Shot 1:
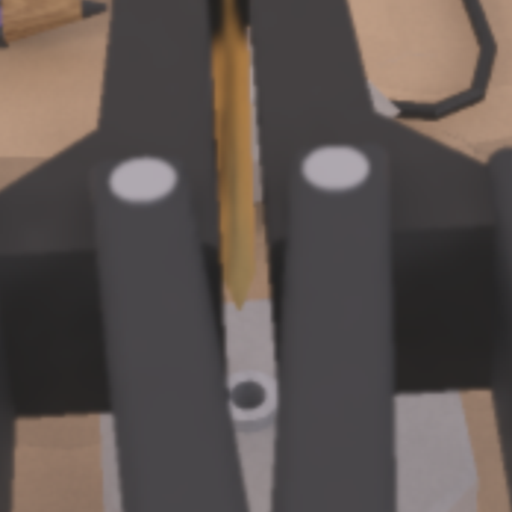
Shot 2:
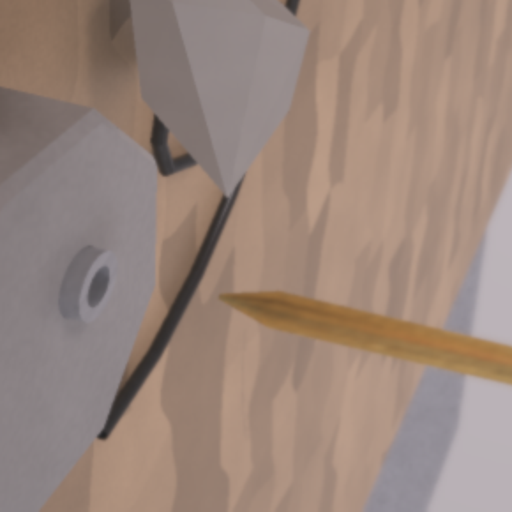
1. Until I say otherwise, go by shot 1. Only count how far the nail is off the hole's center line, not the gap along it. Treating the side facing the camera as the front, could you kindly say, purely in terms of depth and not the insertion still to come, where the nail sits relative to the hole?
Behind it

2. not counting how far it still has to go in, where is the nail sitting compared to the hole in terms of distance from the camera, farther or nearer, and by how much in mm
farther, 3 mm

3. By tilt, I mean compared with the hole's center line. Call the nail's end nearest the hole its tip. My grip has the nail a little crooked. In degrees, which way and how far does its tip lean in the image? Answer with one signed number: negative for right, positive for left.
1.9°

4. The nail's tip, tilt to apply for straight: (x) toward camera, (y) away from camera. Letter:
y

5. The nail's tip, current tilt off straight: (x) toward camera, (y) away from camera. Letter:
x

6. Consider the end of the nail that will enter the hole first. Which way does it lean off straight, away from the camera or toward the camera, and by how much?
Toward the camera, 3.0°
